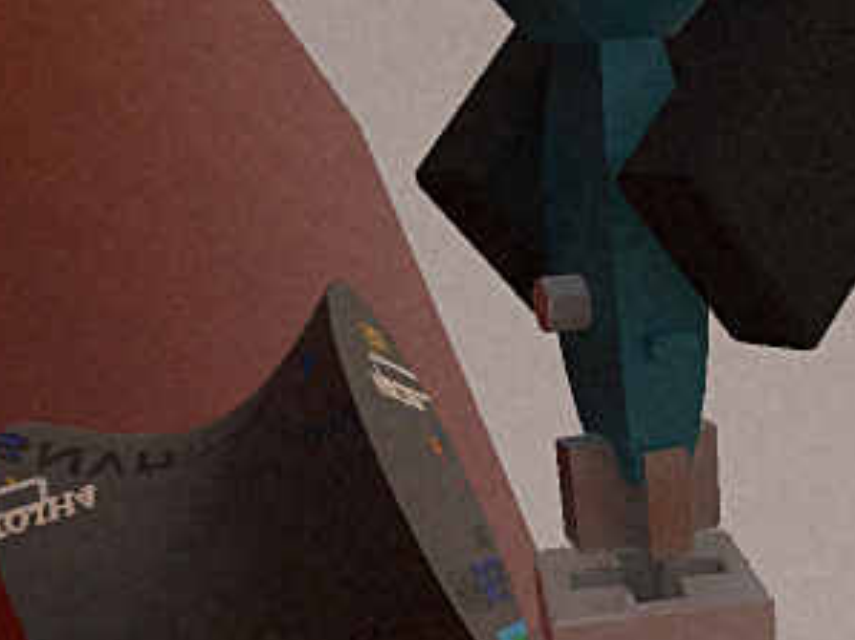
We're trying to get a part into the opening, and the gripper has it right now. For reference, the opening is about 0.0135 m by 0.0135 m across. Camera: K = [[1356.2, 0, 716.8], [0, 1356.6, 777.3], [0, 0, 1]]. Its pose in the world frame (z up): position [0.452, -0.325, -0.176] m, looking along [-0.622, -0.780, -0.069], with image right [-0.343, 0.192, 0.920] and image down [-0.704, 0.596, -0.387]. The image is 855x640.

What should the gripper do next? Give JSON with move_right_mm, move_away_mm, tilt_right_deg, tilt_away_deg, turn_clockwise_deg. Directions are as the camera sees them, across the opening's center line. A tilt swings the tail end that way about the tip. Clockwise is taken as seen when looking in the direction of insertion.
{"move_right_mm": 0.0, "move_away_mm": -0.1, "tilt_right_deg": 0, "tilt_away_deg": 0, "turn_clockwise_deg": 13}

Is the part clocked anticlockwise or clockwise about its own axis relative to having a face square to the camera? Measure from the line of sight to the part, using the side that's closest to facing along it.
anticlockwise

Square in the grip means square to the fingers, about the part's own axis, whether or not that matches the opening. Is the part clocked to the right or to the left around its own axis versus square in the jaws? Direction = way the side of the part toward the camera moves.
left

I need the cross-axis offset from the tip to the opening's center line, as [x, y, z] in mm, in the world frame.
[0.0, 0.1, 0.0]

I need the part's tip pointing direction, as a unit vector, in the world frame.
[-0.93, 0.15, -0.33]

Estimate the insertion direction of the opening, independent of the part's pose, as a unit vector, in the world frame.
[-0.93, 0.15, -0.33]
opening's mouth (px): [646, 571]
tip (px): [643, 535]
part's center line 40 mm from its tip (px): [603, 10]
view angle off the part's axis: 71°
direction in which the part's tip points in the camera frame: [0.05, 0.87, 0.49]
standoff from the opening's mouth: 3.3 mm
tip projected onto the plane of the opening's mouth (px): [646, 571]
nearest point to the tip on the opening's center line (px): [643, 536]
